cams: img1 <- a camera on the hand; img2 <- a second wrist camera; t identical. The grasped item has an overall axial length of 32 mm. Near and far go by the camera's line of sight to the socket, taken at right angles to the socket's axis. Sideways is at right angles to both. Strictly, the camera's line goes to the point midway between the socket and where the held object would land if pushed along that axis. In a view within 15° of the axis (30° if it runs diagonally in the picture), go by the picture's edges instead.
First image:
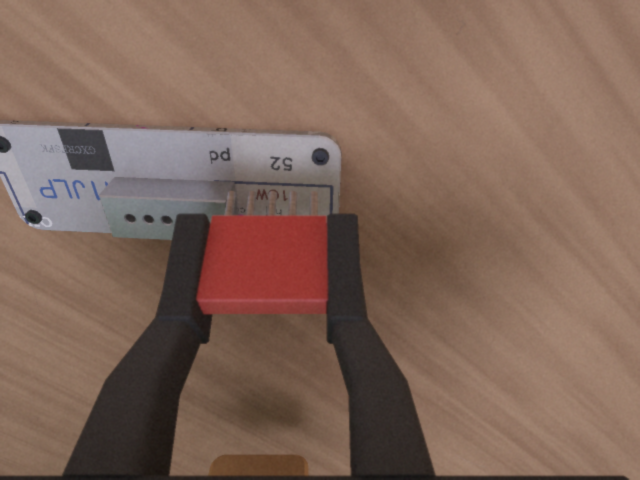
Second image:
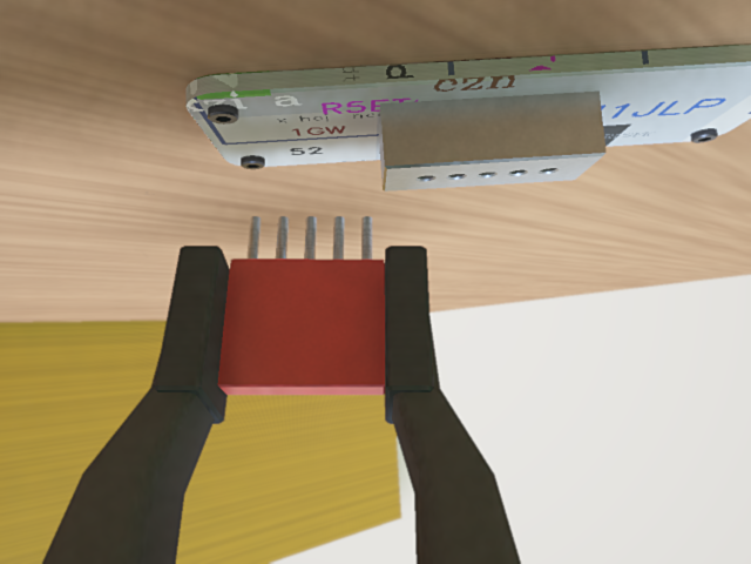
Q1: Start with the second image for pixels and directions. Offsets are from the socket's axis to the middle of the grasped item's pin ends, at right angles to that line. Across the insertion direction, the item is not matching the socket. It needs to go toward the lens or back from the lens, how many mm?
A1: Toward the lens, 9.9 mm.

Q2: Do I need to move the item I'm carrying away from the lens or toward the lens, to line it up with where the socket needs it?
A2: I need to move it toward the lens.

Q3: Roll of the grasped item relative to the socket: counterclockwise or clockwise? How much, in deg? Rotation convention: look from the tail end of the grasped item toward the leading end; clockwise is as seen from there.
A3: 0.0 degrees

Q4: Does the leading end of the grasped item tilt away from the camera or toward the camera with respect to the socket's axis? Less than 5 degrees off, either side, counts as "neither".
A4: away

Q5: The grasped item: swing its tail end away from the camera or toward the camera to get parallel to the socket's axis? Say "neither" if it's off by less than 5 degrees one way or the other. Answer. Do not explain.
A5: away

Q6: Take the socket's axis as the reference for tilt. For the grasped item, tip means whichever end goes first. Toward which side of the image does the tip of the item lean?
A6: Right

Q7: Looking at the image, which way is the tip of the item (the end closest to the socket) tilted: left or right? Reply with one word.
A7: right
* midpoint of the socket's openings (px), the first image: (166, 220)
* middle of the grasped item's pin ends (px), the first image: (273, 193)
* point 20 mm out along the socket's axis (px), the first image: (138, 268)
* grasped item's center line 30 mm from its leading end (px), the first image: (264, 300)
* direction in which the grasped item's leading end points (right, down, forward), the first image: [0.00, -0.80, 0.59]
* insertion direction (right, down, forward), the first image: [0.06, -0.60, 0.80]
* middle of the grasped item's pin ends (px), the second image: (311, 218)
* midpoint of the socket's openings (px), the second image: (487, 174)
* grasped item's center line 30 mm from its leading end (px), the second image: (303, 380)
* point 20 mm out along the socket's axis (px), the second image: (497, 295)
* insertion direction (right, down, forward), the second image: [-0.06, -0.99, 0.11]
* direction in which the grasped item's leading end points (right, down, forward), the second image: [0.00, -0.92, 0.39]
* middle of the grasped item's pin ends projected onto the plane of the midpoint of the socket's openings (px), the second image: (310, 203)
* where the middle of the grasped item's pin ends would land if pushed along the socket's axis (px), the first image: (274, 187)

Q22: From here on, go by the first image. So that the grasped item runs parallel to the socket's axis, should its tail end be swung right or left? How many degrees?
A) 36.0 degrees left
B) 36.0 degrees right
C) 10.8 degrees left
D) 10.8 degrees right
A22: C

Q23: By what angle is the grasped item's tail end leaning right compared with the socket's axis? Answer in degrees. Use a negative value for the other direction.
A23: +10.8
